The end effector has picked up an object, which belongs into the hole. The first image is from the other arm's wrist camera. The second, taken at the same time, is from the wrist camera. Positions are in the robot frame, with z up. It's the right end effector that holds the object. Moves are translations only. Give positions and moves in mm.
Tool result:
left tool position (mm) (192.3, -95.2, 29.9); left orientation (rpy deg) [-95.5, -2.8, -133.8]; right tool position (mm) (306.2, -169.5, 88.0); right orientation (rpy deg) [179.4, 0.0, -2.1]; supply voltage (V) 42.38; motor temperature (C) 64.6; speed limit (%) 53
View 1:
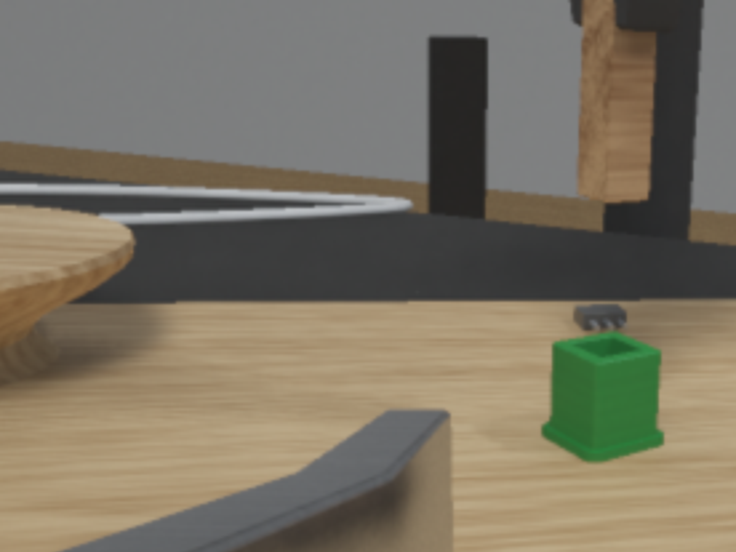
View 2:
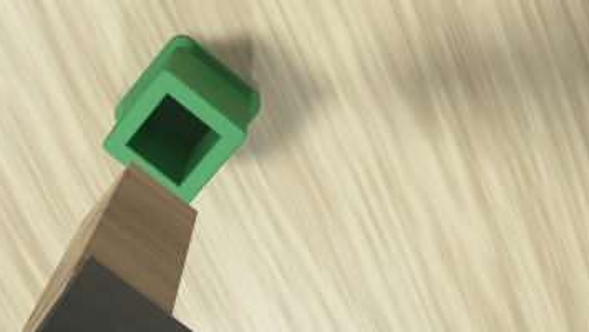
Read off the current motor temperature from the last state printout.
64.6 C
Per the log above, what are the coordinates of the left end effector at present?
(192.3, -95.2, 29.9)
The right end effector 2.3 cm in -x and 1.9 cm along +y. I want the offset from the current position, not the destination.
(-23.0, 19.0, 0.0)
